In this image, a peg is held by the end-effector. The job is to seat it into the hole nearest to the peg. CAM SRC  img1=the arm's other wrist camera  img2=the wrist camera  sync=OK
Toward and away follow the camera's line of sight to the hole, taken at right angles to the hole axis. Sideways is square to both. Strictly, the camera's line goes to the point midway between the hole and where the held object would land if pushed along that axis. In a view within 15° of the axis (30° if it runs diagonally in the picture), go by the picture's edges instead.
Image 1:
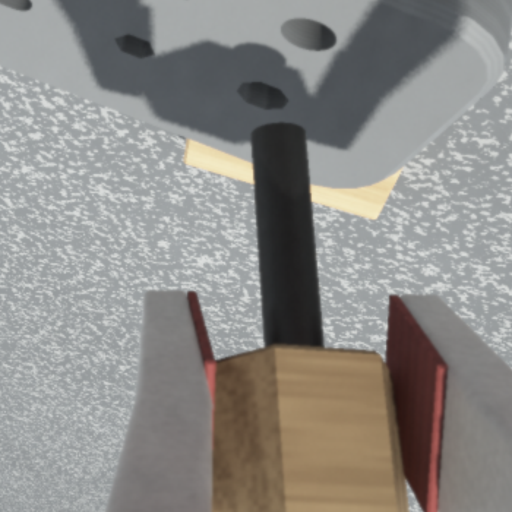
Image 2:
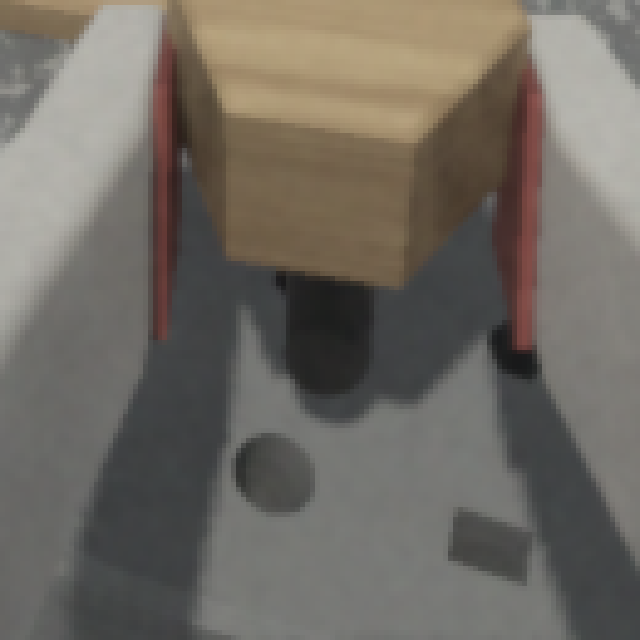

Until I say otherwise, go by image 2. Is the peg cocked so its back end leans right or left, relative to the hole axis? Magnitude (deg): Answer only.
Left, 16°
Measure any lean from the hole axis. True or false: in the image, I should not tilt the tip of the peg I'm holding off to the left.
False
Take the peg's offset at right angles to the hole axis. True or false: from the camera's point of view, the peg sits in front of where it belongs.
False
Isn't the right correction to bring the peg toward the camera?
Yes
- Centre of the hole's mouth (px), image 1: [308, 34]
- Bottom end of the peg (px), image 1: [278, 134]
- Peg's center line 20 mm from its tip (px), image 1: [292, 324]
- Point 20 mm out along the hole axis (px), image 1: [260, 203]
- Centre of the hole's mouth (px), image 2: [274, 474]
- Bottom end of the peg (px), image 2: [327, 357]
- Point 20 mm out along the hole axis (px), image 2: [379, 344]
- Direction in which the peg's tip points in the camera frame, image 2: [0.01, 0.60, 0.80]
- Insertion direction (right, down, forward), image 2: [-0.30, 0.55, 0.78]
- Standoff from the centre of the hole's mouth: 10 mm
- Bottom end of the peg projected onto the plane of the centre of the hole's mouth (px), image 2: [277, 421]
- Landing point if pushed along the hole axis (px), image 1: [301, 52]
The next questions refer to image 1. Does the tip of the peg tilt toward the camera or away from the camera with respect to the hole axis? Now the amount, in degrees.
Toward, 2°
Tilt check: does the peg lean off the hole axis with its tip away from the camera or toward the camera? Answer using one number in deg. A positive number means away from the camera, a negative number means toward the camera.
-2
